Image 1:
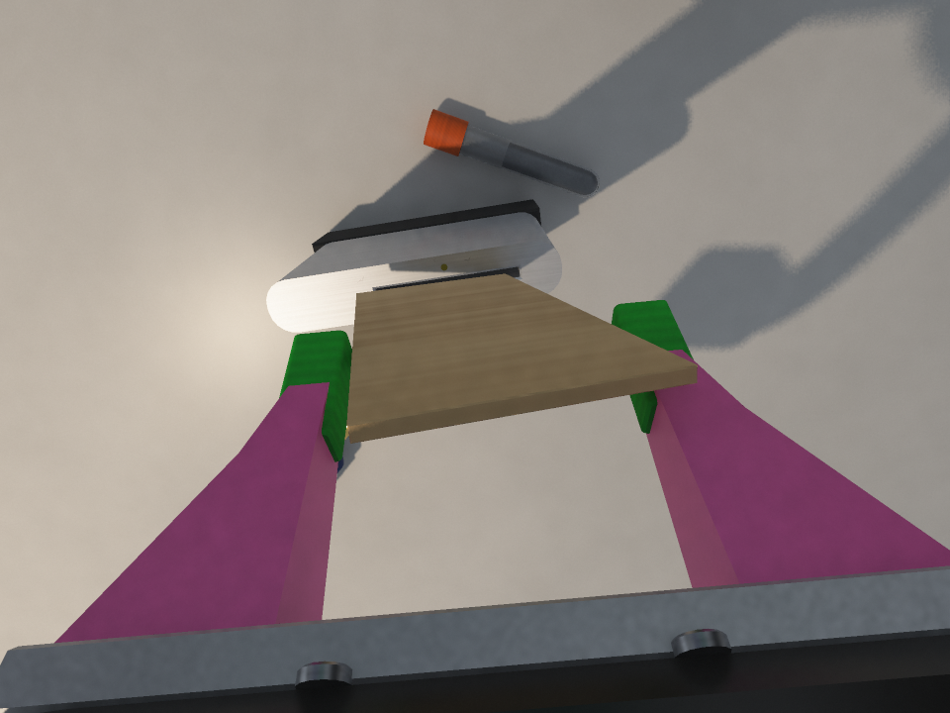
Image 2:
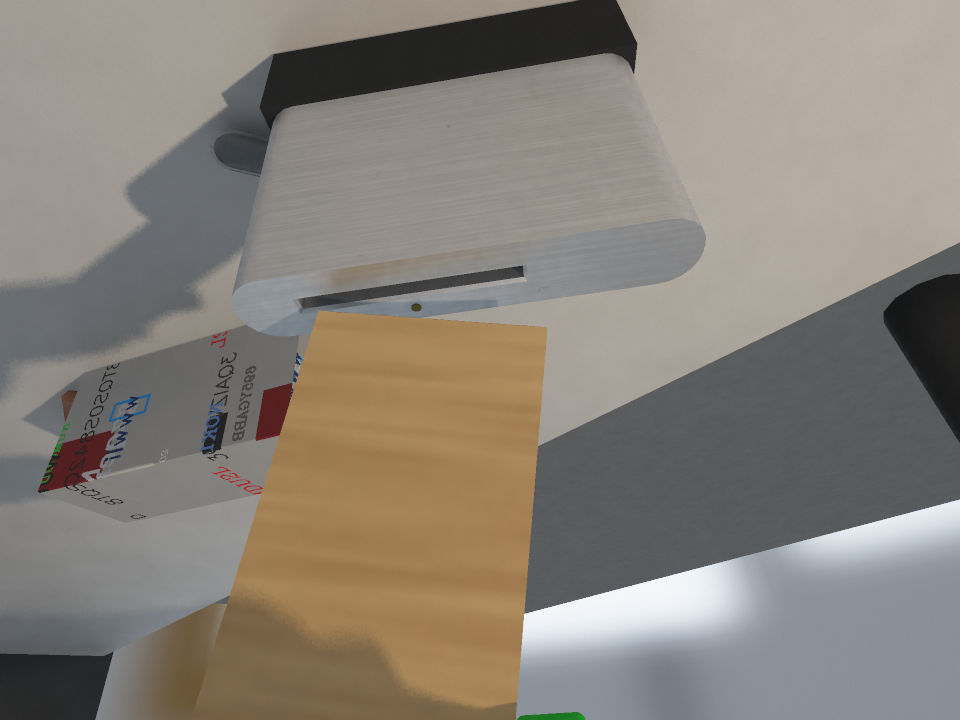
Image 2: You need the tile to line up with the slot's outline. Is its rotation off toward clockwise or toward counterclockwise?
It's off toward clockwise.

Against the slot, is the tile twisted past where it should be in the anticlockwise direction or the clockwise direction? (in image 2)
clockwise

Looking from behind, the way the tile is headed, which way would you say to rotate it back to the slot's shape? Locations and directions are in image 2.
Counterclockwise.

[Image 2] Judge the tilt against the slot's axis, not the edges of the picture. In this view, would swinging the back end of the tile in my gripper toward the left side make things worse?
Yes

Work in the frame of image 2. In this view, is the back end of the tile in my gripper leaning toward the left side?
Yes

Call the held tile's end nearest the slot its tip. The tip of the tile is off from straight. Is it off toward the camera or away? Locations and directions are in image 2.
toward

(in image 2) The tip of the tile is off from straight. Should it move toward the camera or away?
away

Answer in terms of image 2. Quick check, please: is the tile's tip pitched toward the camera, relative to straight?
Yes

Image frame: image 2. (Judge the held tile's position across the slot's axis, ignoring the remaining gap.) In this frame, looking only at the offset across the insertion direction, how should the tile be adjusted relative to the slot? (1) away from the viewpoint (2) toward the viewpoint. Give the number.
2

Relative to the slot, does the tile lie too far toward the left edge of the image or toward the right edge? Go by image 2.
It lies too far toward the right edge.
